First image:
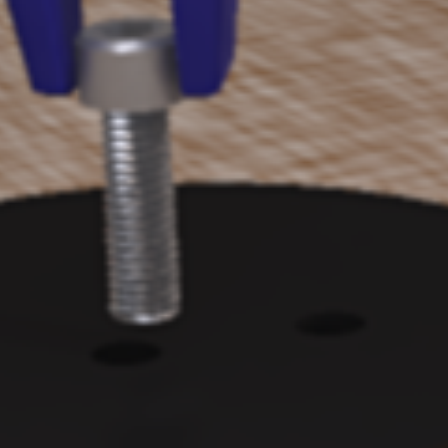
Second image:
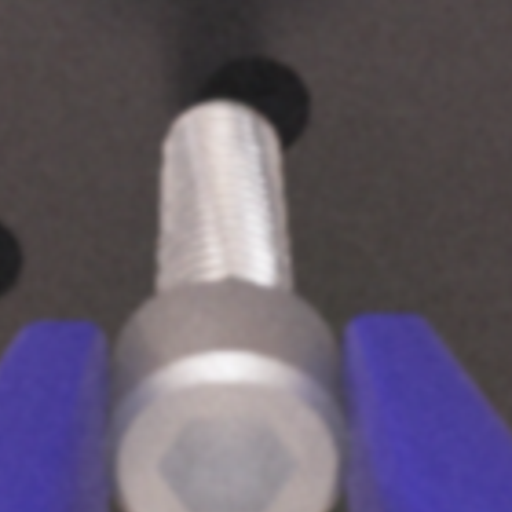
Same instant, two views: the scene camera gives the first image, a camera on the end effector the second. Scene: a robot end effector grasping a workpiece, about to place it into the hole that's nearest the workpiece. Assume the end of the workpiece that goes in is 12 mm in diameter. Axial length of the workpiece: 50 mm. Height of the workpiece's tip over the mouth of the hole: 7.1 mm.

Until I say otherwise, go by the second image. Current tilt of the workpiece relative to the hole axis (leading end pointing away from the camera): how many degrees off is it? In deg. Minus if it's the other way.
0.1
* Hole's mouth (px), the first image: (126, 353)
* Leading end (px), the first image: (145, 312)
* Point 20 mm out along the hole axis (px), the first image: (119, 242)
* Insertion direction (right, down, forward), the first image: [0.08, 0.95, 0.29]
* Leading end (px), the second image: (221, 151)
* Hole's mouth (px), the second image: (253, 108)
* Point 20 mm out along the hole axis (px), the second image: (260, 203)
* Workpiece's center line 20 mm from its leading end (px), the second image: (223, 255)
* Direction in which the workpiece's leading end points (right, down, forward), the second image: [-0.03, -0.43, 0.90]
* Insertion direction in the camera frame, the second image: [-0.03, -0.43, 0.90]
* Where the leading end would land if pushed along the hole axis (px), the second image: (220, 120)
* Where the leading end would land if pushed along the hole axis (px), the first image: (148, 351)
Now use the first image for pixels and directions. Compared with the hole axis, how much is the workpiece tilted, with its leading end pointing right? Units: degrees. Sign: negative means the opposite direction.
-0.2
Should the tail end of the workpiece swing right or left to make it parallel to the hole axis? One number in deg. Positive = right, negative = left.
-0.2
